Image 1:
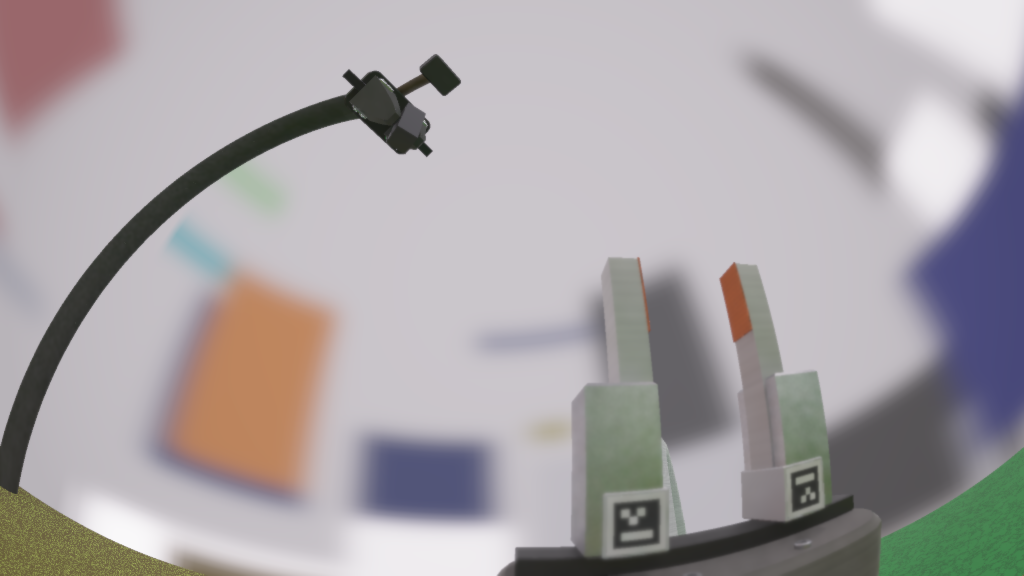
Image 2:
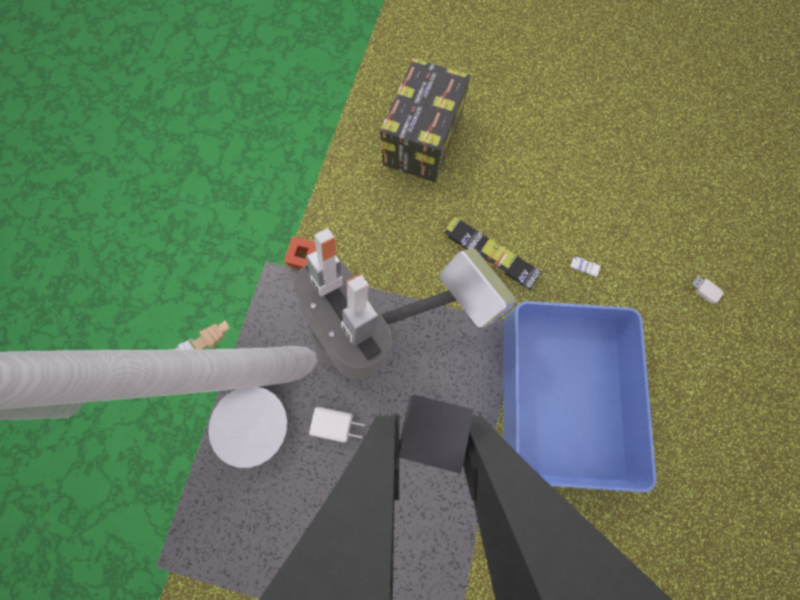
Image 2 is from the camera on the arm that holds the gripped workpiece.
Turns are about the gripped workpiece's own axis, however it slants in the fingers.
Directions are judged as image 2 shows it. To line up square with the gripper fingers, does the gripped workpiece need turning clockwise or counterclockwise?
counterclockwise
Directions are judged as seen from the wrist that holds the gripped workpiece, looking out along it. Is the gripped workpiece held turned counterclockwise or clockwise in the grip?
clockwise
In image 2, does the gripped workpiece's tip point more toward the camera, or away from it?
away
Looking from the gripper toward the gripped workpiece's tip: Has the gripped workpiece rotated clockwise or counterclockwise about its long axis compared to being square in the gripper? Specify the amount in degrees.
clockwise, 14 deg
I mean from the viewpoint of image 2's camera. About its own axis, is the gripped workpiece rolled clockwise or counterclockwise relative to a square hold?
clockwise
